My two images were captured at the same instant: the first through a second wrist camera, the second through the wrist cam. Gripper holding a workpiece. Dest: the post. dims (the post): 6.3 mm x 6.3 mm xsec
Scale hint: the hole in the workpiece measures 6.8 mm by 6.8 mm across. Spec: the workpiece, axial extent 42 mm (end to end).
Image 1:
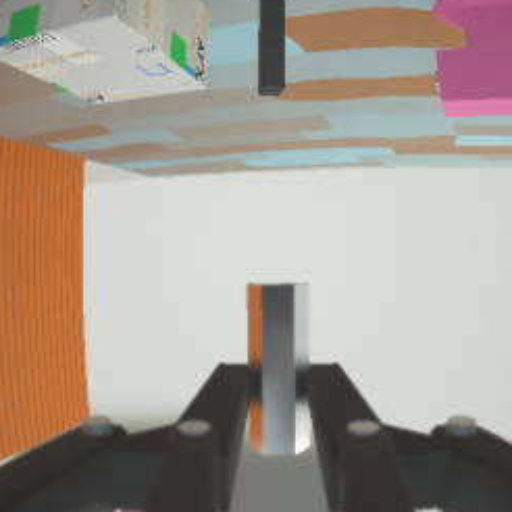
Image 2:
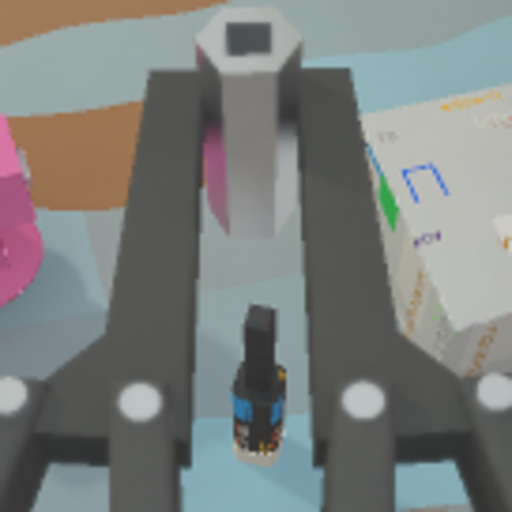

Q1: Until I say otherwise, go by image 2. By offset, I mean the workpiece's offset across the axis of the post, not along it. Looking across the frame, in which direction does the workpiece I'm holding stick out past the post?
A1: To the left.

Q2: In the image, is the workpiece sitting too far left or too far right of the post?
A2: Left

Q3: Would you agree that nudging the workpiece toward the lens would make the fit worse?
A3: Yes

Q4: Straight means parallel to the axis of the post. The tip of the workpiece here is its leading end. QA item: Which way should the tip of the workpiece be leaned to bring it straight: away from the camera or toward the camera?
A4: The tip should be leaned 3° toward the camera.

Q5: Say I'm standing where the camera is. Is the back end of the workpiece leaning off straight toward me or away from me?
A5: Toward

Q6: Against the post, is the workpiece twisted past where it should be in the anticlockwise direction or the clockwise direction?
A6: anticlockwise
